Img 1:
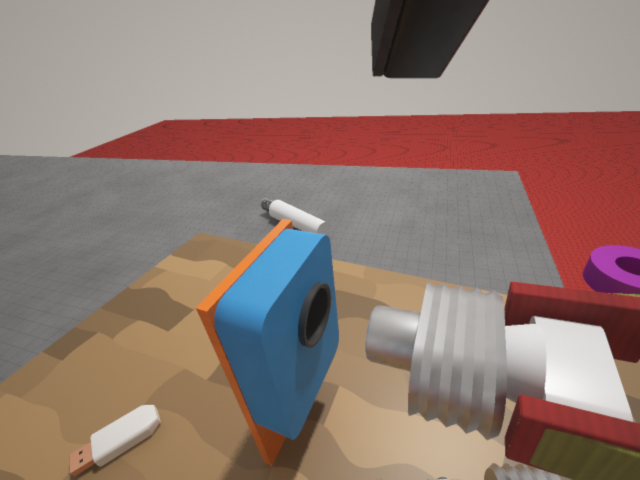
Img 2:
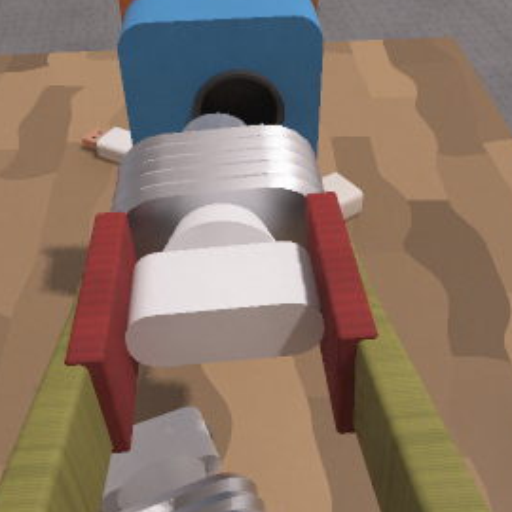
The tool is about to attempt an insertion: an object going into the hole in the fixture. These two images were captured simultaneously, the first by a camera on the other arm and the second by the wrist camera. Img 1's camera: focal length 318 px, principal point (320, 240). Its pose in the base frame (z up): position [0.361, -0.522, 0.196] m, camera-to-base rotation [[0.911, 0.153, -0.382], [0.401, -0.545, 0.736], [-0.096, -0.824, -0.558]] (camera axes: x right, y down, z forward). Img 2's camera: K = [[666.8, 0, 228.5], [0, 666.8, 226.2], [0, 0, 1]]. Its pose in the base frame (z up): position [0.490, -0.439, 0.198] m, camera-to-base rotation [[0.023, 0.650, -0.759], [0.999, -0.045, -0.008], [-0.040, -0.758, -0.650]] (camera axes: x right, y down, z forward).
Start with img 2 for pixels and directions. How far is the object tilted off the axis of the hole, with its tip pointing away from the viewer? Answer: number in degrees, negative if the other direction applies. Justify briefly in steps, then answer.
If it were straight, the object would be seen about 34° from end-on
It's seen about 30° from end-on
Its rear end leans 34 - 30 = 4° toward the viewer, so its tip points away from the viewer
Final answer: 4
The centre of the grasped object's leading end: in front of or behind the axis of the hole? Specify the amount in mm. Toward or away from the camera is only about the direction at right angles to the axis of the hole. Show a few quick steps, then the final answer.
Img 2: tip at (216, 146), hole at (238, 115)
Img 1: tip at (373, 332), hole at (319, 315)
Let g be the gap along the axis, d the offset away from img 2's camera, and s the offset to the right in img 2
s ≈ -6.7 mm
In img 2 it looks 7.8 mm out along the axis: 0.52 g + 0.86 d + 0.03 s = 7.8
In img 1 it looks 21.6 mm out along the axis: 0.94 g + 0.26 d + 0.21 s = 21.6
Solving: g = 26.3 mm, d = -6.6 mm
Final answer: 6.6 mm in front
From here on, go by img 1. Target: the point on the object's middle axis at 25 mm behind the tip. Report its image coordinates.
(442, 347)
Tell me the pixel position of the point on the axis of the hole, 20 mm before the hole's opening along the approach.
(362, 326)
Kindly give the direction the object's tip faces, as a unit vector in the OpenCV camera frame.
[-0.91, -0.09, 0.41]
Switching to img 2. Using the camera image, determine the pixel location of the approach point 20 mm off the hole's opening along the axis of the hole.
(241, 152)
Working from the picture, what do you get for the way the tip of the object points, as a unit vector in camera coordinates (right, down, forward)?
[-0.04, -0.60, 0.80]
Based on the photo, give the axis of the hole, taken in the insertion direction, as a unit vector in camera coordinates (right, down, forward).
[-0.02, -0.65, 0.76]
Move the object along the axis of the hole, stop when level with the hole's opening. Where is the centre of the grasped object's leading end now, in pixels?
(215, 97)
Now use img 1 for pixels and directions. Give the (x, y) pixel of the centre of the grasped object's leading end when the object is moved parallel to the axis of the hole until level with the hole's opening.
(310, 315)
